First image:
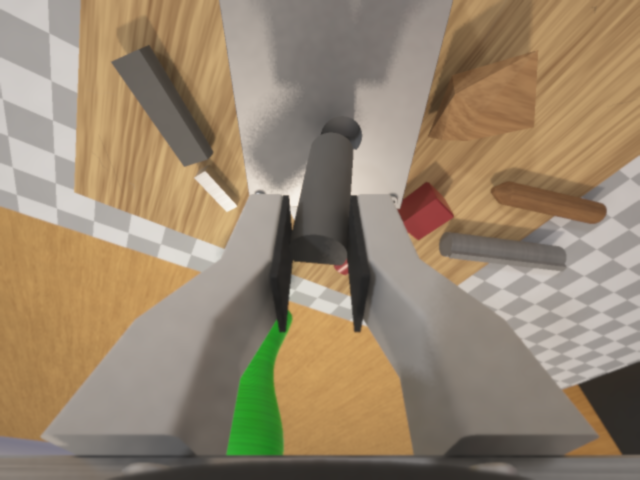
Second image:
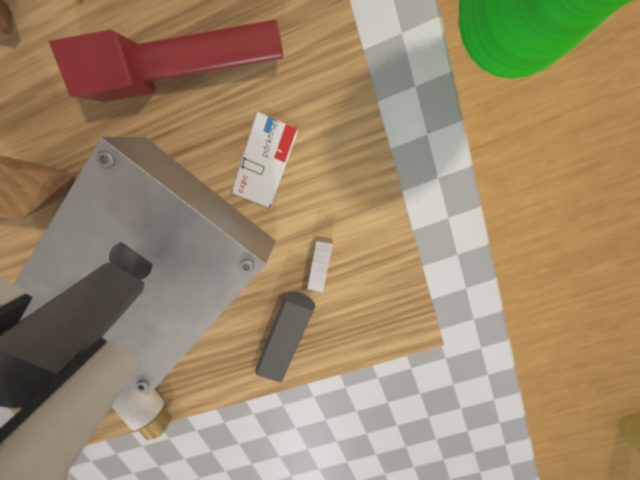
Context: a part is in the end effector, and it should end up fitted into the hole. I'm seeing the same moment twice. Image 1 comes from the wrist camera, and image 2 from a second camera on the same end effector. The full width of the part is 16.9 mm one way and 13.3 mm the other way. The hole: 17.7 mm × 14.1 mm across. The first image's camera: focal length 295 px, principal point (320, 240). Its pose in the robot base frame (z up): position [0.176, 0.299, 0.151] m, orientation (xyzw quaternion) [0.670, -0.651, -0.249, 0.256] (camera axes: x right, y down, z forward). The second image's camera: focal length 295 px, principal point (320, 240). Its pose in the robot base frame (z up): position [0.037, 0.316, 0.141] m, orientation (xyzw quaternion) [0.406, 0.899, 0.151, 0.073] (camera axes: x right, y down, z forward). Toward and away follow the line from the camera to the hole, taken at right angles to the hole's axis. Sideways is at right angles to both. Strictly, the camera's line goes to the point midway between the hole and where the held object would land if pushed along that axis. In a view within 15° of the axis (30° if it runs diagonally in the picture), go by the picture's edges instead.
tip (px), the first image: (331, 152)
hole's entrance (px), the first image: (341, 137)
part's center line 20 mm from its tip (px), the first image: (327, 186)
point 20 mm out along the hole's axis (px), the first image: (344, 159)
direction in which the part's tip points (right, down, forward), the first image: [0.11, -0.77, 0.63]
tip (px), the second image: (119, 282)
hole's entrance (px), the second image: (130, 261)
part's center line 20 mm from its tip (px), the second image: (89, 308)
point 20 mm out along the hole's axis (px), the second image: (95, 284)
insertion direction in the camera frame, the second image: [0.01, -0.33, 0.94]
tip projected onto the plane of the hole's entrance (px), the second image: (140, 267)
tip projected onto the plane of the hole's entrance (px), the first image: (330, 138)
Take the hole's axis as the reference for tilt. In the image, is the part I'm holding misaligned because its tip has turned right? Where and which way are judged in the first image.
Yes
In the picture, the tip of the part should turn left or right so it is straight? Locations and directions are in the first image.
left
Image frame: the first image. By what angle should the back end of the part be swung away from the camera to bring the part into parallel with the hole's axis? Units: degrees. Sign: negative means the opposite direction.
-8
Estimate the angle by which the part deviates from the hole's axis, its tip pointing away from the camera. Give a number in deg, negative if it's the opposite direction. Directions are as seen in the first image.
-8
